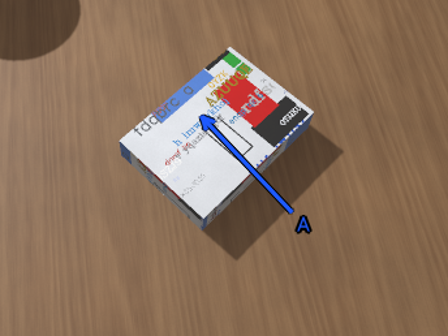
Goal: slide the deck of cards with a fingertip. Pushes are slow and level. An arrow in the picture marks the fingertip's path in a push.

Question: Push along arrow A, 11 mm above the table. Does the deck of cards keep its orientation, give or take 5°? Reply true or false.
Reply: true
